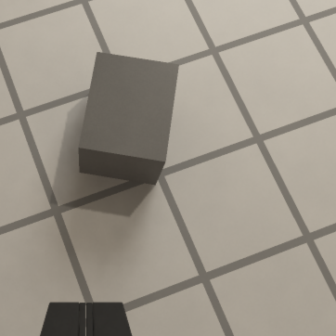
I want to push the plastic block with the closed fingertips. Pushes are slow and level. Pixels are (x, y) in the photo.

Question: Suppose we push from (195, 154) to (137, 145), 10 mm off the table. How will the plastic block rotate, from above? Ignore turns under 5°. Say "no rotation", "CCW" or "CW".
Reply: CW

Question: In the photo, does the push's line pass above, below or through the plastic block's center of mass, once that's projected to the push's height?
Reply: Below it
